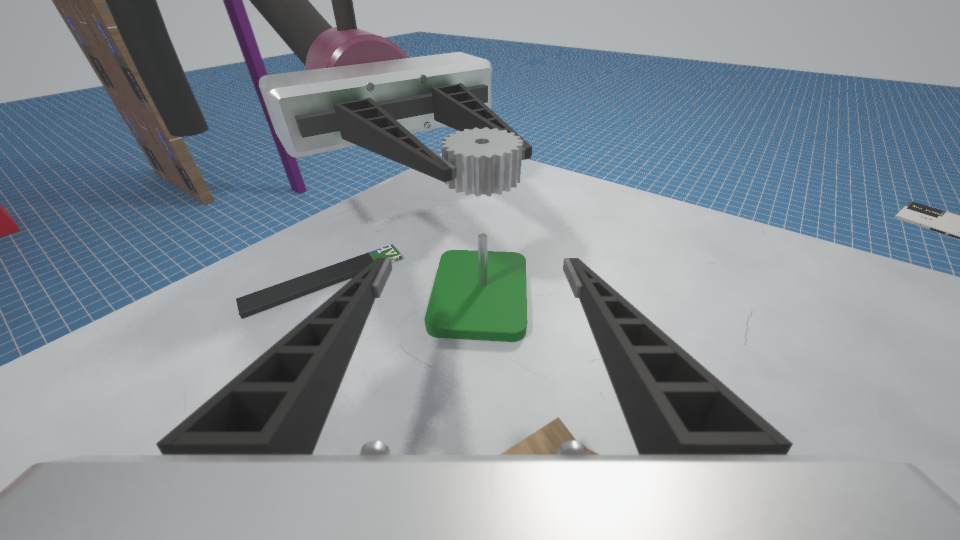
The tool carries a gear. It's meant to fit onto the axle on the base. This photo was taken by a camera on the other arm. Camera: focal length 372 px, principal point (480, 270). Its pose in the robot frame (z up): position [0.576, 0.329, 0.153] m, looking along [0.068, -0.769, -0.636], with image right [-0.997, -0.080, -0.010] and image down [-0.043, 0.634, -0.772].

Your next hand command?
It's lined up and straight, so guide it straight on.

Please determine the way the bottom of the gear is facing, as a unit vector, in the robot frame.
[0.00, 0.00, -1.00]

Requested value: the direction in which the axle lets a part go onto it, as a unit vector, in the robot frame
[0.00, 0.00, -1.00]

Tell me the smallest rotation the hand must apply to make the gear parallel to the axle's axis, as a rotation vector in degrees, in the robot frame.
[0, 0, 0]
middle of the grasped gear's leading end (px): (482, 178)
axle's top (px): (482, 236)
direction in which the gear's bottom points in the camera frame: [0.01, 0.77, 0.63]
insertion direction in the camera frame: [0.01, 0.77, 0.64]
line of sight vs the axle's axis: 56°
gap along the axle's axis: 33.1 mm
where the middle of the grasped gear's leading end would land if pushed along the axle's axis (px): (482, 236)
